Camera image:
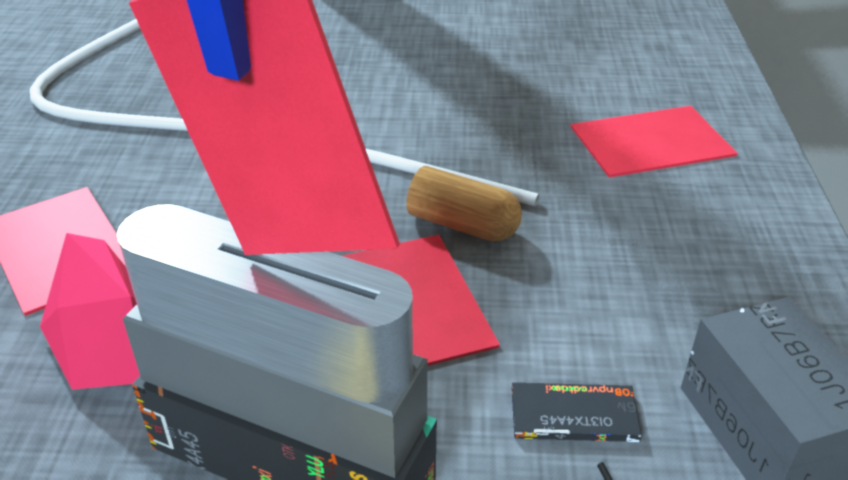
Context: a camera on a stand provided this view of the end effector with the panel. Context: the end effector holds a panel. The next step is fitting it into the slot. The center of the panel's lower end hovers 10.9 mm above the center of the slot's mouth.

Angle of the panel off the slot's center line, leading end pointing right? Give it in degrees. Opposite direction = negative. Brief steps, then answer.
Leading end at (319, 250)
50 mm back along its center line: (252, 88)
If it were straight, that would be at (303, 97)
The difference has a component of 50.9 px left
At about 4.0 px/mm, that's 50.9 / 4.0 = 12.7 mm
Its rear end leans asin(12.7 / 50) = 15° that way, so its leading end points right
Answer: 15
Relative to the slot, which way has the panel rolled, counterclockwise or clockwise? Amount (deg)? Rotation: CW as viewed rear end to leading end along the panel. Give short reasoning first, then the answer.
Across its leading end, its midline runs from (247, 253) to (398, 247)
Matched to the slot, that would run from (249, 251) to (396, 249)
So it's rolled about 2° counterclockwise
Answer: counterclockwise, 2°
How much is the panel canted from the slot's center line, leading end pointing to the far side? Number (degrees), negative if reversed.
-14
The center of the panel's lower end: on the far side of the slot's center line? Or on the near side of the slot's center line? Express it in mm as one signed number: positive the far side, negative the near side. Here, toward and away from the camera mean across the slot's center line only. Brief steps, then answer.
Leading end at (319, 250), slot at (296, 270)
Gap along the axis ≈ 10.9 mm
Pushed straight in, it lands at (321, 278)
Its miss has a component of 11.4 px to the near side
Scale that way ≈ 2.26 px/mm
Offset = 11.4 / 2.26 = 5.0 mm
Answer: -5.0
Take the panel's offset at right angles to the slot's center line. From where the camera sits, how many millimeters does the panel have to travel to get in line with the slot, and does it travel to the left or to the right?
7.2 mm, to the left
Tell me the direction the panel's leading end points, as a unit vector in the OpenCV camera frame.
[0.29, 0.84, 0.46]
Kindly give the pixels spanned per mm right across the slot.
3.4
